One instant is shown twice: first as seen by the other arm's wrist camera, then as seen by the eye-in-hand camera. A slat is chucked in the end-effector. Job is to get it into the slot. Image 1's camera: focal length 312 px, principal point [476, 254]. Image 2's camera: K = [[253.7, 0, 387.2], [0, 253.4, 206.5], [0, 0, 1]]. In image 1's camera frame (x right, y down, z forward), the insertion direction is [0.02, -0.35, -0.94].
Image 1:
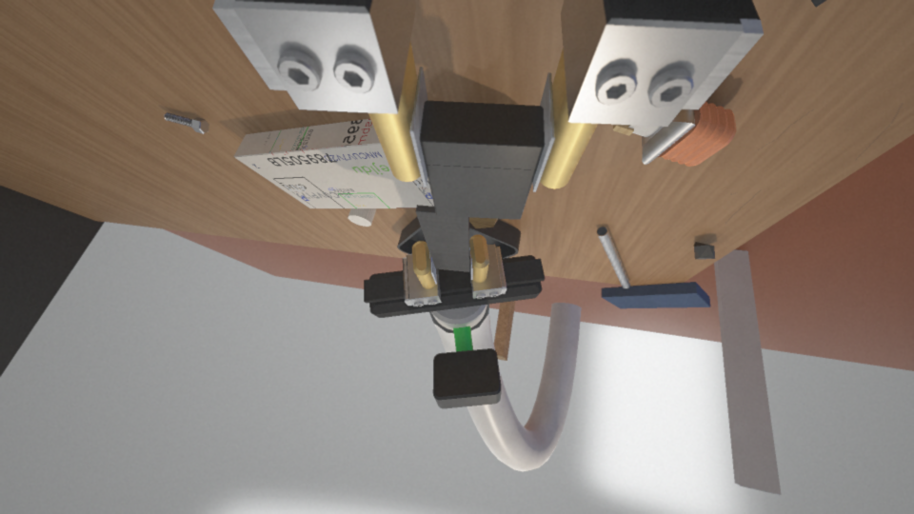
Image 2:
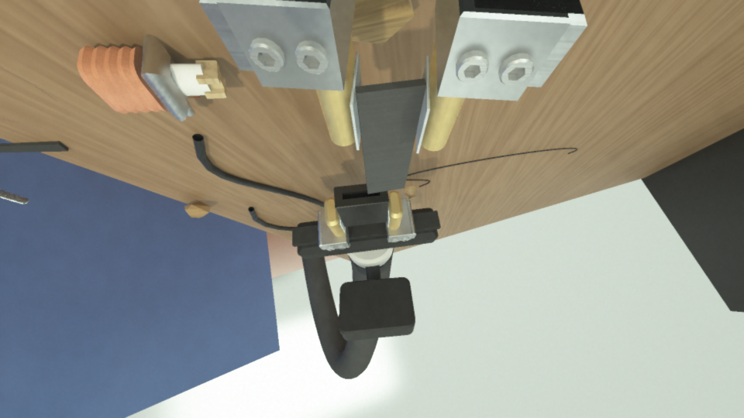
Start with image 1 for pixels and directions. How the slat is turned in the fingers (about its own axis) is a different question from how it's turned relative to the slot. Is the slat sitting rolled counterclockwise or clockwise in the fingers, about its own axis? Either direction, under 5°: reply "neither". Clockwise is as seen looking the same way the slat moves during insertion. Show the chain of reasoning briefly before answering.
Across its leading end, its midline runs from [416, 207] to [468, 212]
Square in the fingers, that would run from [415, 213] to [468, 207]
So it's rolled about 13° counterclockwise
Answer: counterclockwise
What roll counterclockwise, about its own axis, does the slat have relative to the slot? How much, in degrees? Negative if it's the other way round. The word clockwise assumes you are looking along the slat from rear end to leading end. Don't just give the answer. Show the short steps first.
Across its leading end, its midline runs from [416, 207] to [468, 212]
Matched to the slot, that would run from [415, 209] to [468, 211]
So it's rolled about 3° counterclockwise
Answer: +3
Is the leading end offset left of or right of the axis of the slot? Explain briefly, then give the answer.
Leading end at [442, 210], slot at [479, 202]
Gap along the axis ≈ 5.5 mm
Pushed straight in, it lands at [441, 202]
Its miss has a component of 38.2 px left
Scale that way ≈ 2.95 px/mm
Offset = 38.2 / 2.95 = 12.9 mm
Answer: left
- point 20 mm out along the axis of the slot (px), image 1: [478, 227]
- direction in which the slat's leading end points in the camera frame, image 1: [0.02, -0.35, -0.94]
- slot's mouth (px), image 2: [361, 194]
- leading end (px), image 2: [385, 188]
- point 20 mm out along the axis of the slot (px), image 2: [358, 177]
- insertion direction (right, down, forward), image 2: [-0.03, 0.35, 0.94]
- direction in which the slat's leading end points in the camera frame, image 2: [-0.03, 0.35, 0.94]
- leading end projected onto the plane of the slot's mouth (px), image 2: [385, 193]
